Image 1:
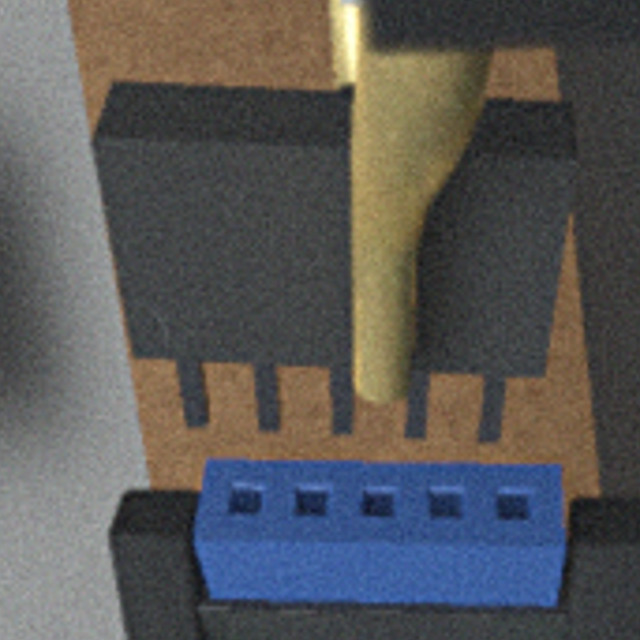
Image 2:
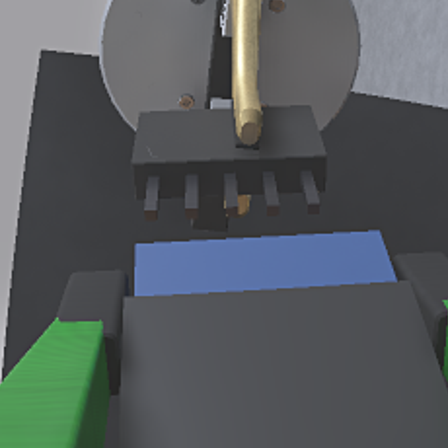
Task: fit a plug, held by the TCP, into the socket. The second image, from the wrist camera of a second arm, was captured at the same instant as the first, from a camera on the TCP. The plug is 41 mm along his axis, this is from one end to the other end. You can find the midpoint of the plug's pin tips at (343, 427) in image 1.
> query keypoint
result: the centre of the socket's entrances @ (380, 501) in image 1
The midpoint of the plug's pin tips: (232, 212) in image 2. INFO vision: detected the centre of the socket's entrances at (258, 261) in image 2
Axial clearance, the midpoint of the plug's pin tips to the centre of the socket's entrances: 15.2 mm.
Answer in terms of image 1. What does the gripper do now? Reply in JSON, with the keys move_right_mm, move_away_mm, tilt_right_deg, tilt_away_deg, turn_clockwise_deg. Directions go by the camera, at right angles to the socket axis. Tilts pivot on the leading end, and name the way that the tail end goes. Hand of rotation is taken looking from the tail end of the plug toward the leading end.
{"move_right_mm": 3.5, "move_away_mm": -0.6, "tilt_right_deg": -3, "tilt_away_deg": -6, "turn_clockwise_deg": -1}

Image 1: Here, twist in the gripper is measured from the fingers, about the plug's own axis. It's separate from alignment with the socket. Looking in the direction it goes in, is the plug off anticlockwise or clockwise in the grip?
clockwise
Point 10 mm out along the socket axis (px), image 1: (377, 455)
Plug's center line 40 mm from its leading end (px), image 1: (337, 125)
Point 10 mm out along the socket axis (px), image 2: (253, 227)
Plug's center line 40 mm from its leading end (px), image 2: (225, 125)
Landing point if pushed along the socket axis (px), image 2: (239, 263)
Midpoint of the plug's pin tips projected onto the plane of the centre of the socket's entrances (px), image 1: (351, 500)
